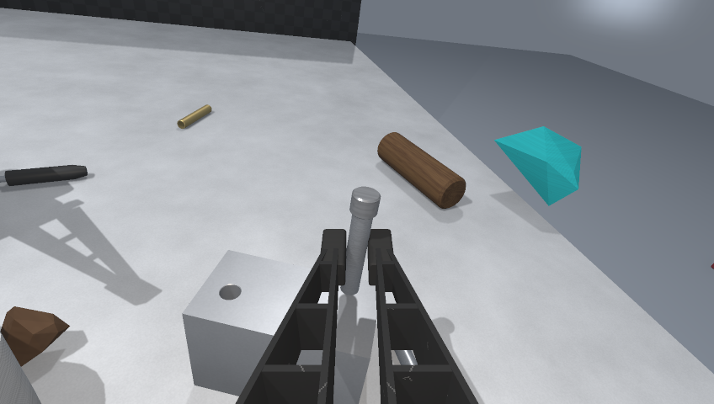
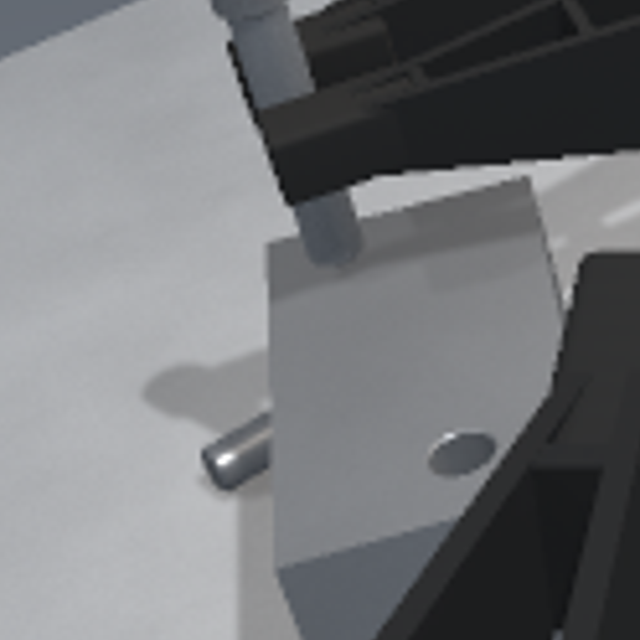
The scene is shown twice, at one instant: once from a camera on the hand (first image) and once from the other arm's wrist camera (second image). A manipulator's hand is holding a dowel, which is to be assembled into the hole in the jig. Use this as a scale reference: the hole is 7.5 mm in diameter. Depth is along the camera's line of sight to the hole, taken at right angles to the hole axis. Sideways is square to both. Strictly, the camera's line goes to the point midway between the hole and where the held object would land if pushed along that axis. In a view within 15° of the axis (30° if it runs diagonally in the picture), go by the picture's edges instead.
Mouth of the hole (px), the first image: (230, 291)
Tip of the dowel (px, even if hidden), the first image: (349, 289)
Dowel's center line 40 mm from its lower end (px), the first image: (365, 201)
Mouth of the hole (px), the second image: (461, 453)
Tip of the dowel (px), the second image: (338, 252)
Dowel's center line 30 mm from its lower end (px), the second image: (269, 47)
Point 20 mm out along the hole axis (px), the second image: (415, 309)
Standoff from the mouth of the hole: 3 mm
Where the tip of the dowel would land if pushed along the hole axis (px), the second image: (345, 273)
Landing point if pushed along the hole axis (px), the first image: (348, 295)
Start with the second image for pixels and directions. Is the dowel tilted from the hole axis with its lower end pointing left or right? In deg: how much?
0°
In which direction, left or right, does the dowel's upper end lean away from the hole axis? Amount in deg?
0°
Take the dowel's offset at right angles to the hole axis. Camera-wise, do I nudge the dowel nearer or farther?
nearer
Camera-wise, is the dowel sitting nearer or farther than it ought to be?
farther
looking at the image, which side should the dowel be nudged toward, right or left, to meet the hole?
right
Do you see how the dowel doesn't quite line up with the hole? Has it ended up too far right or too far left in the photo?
It's ended up too far left.
